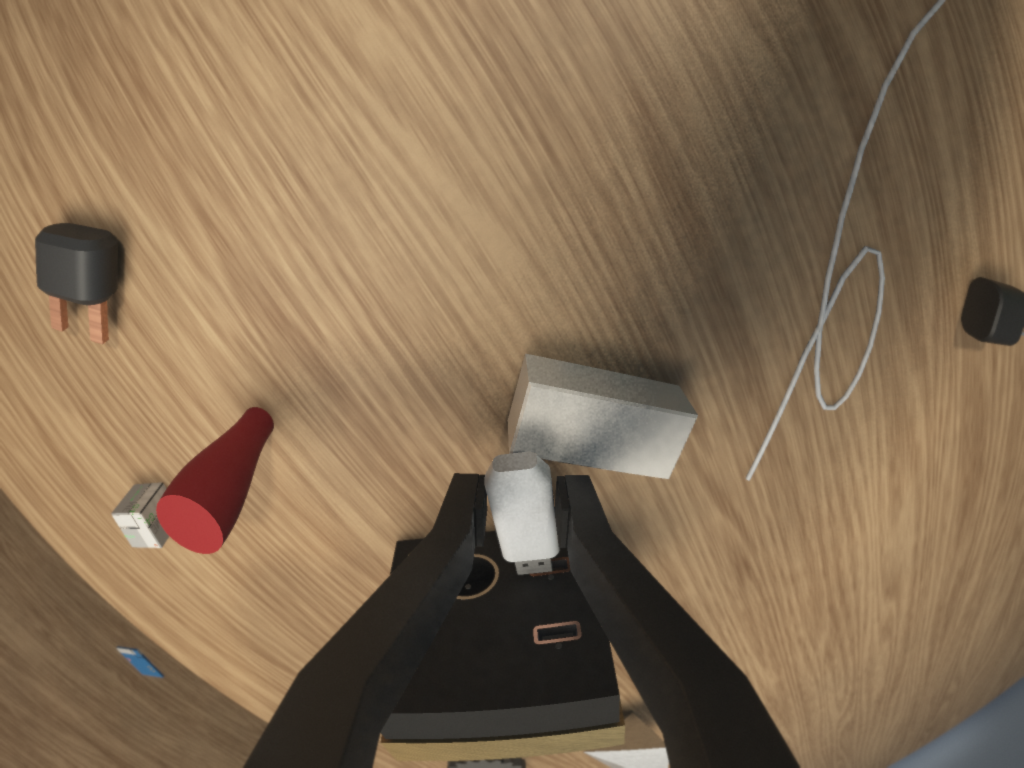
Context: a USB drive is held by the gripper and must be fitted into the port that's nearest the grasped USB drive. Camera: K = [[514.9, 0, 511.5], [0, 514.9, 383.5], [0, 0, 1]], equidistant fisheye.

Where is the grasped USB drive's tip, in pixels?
[534, 568]
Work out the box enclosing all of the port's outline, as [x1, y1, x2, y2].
[531, 559, 568, 573]
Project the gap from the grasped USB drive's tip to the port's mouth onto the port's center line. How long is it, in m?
0.0028 m
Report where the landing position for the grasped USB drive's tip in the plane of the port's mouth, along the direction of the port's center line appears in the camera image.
[535, 573]
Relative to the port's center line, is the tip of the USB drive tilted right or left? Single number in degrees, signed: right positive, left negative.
0
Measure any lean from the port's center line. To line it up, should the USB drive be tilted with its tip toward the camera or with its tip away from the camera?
Tilt it 8° with its tip toward the camera.
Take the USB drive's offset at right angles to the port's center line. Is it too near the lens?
Yes
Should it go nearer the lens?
No
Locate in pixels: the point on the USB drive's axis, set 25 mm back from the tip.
[526, 524]
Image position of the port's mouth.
[549, 566]
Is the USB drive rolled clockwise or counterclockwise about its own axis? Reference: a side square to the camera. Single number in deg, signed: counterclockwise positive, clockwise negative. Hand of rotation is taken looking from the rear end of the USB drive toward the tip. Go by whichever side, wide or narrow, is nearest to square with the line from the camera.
-6
